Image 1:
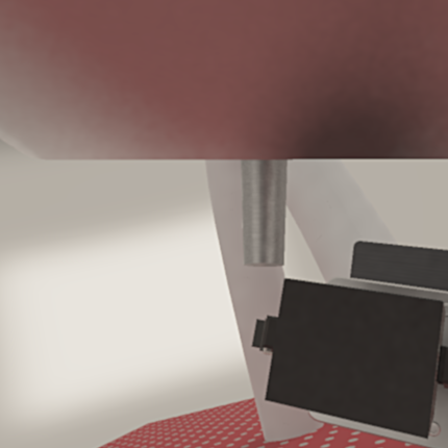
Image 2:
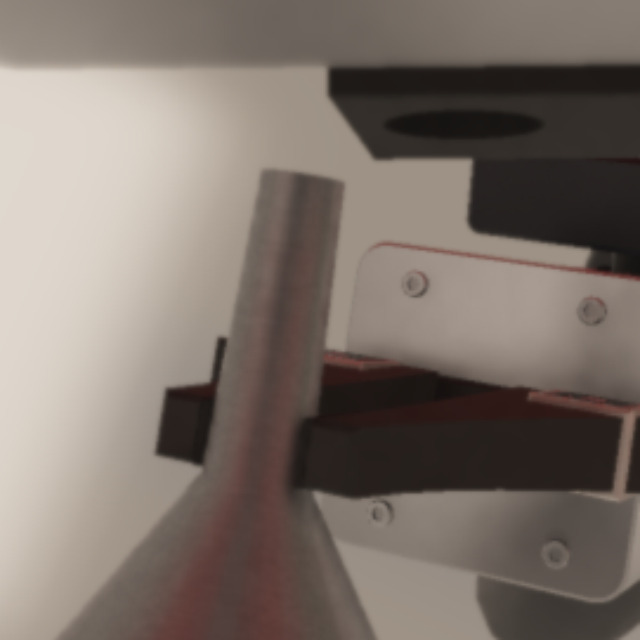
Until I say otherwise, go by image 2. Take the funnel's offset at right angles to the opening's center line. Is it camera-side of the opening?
No.
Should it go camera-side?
Yes.
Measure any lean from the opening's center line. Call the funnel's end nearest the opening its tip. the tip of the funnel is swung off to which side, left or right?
right
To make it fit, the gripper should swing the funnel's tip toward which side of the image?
Left
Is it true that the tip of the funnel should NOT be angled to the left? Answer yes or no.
no
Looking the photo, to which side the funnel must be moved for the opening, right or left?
Right
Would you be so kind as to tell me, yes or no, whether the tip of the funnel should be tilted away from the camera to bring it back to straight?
Yes
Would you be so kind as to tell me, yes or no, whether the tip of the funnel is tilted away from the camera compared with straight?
No
